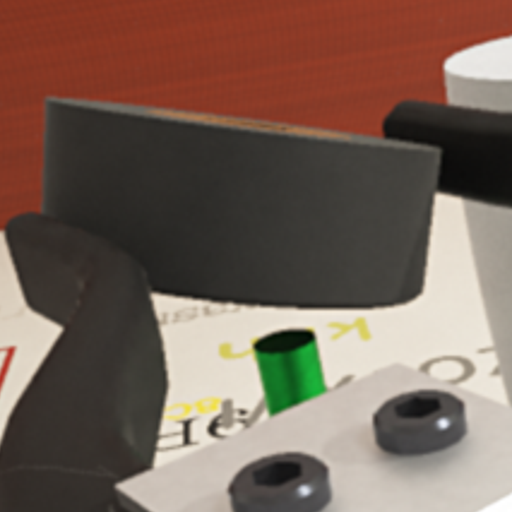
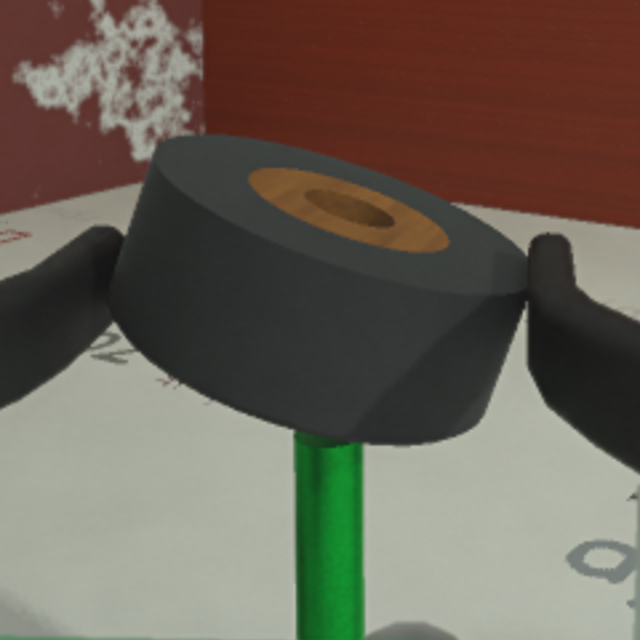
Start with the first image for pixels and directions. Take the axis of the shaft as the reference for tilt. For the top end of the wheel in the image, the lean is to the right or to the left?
right
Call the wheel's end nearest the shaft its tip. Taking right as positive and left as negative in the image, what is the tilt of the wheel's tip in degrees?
-17°
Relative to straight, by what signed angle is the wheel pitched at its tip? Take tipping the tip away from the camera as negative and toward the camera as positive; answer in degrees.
+9°
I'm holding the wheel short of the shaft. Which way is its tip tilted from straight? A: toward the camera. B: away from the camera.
A
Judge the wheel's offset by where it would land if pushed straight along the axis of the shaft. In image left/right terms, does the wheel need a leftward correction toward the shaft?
No
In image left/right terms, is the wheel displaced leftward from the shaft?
Yes
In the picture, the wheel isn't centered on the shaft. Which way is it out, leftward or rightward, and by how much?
Leftward, 3.5 mm
